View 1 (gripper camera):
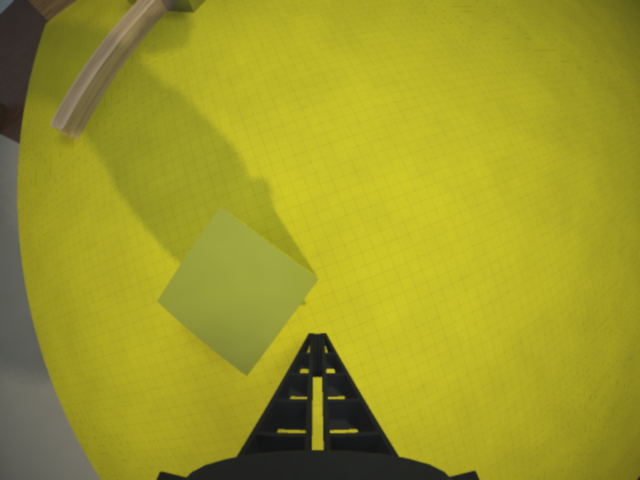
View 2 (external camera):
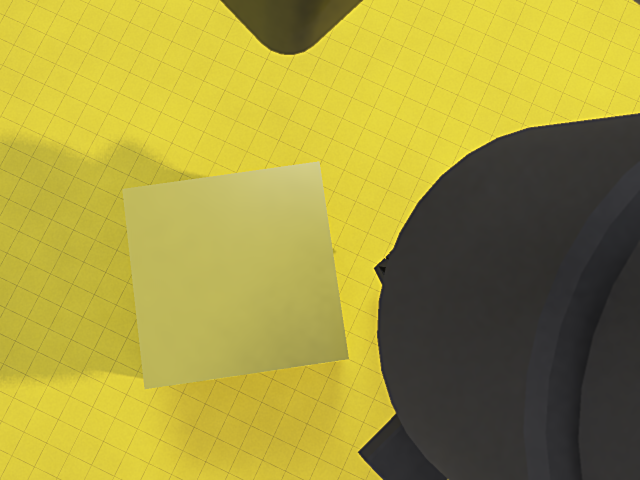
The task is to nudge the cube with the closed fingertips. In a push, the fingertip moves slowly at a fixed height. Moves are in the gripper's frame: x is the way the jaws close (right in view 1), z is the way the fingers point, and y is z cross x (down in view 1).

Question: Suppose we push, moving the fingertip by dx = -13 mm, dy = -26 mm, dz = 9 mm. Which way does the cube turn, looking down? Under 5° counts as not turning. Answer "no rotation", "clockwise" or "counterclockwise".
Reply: counterclockwise

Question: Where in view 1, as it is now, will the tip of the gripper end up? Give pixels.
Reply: (293, 287)

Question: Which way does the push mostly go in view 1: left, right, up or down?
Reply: up

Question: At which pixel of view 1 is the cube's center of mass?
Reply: (246, 289)

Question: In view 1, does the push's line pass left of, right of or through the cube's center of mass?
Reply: Right of it
